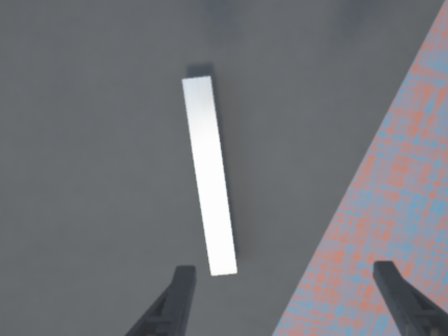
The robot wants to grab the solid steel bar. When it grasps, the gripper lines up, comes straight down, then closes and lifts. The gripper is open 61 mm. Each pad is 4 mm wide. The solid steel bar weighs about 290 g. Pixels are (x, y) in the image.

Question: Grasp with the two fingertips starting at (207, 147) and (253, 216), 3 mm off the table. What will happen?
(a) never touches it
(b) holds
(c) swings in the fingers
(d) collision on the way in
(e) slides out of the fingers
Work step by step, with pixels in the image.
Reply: Way in: a finger hits the solid steel bar at (204, 142).
Answer: d
